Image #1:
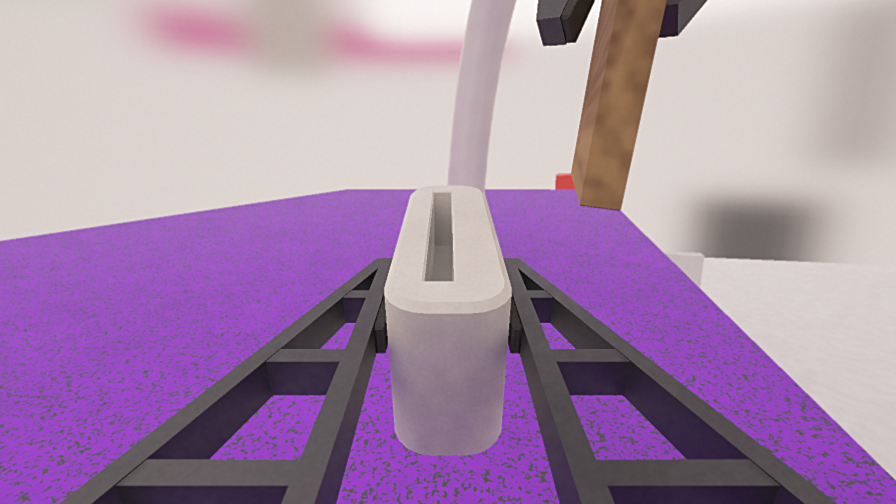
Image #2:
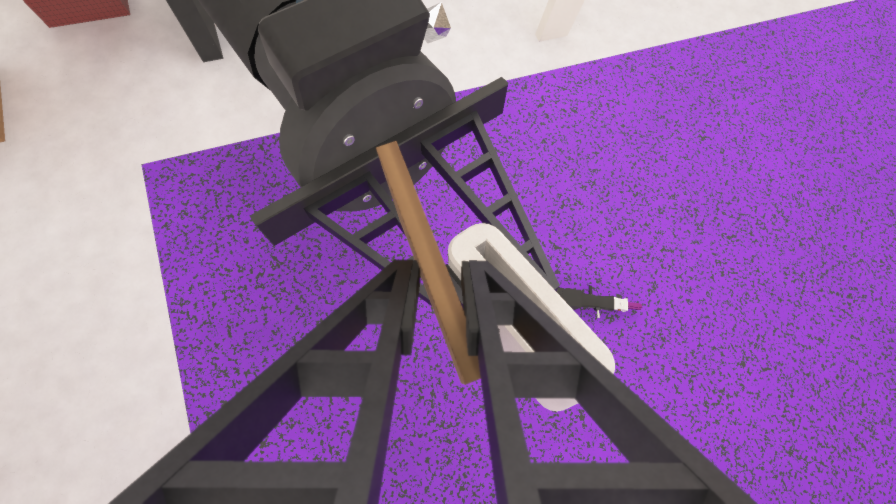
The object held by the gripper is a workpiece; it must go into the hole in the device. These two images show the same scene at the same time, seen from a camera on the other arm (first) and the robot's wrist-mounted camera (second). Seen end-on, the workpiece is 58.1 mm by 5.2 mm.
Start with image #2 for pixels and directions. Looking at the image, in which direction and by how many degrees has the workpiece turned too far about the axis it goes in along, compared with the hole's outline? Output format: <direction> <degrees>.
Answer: clockwise 16
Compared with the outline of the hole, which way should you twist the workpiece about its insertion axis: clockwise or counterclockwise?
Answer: Twist it counterclockwise.
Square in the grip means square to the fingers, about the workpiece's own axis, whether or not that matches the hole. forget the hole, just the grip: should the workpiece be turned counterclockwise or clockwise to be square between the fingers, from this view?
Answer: clockwise
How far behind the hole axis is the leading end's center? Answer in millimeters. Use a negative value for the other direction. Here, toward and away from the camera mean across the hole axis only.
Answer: -9.8
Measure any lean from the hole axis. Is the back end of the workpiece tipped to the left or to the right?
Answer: right
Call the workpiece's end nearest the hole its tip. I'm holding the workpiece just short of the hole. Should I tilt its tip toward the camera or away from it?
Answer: Toward the camera.
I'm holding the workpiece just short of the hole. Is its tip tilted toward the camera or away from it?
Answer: Away from the camera.
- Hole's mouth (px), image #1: (441, 224)
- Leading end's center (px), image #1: (587, 186)
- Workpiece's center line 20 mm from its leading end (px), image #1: (607, 76)
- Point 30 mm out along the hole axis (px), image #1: (440, 96)
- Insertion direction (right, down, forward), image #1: [0.00, 0.91, 0.42]
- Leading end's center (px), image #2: (435, 293)
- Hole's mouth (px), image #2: (530, 299)
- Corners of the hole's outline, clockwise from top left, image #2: (474, 247), (486, 239), (594, 360), (582, 370)
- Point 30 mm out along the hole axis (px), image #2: (546, 264)
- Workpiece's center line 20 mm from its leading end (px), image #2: (433, 279)
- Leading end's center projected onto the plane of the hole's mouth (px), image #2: (437, 308)
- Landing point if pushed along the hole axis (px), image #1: (577, 253)
